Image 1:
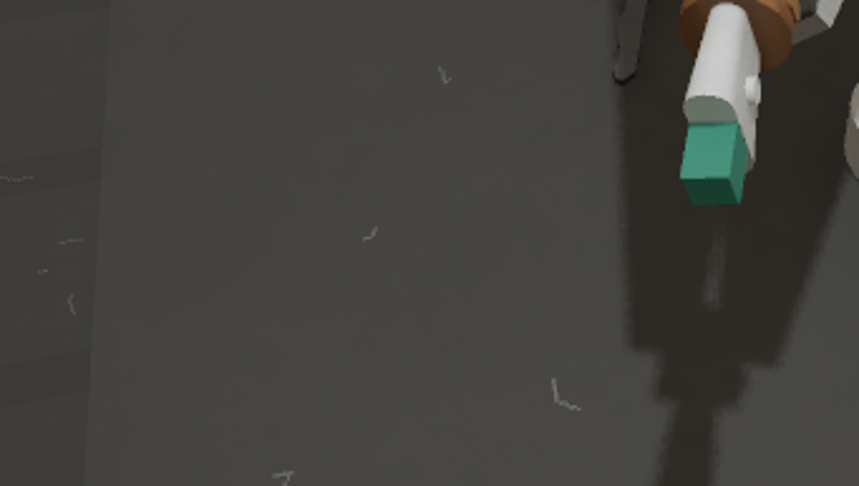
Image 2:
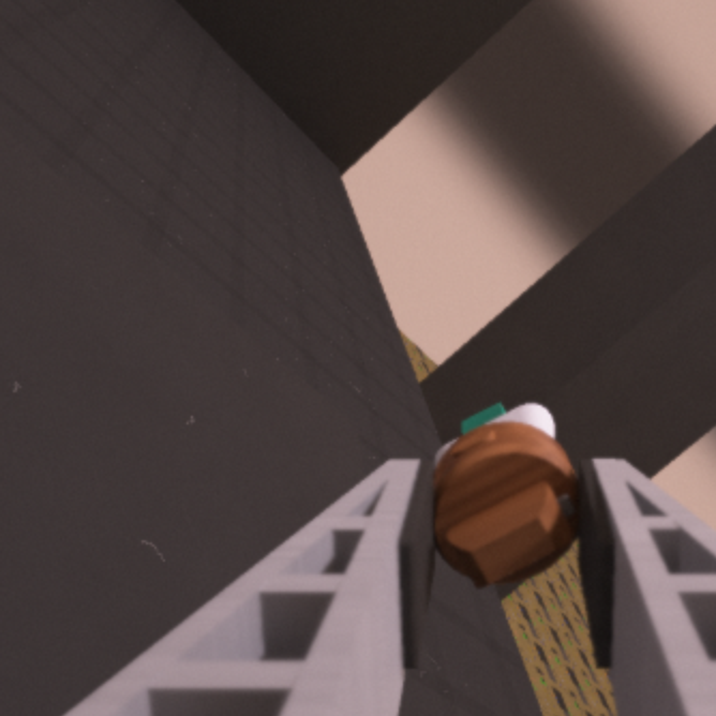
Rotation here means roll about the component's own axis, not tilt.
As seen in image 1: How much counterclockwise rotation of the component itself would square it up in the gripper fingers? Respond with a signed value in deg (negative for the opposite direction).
27
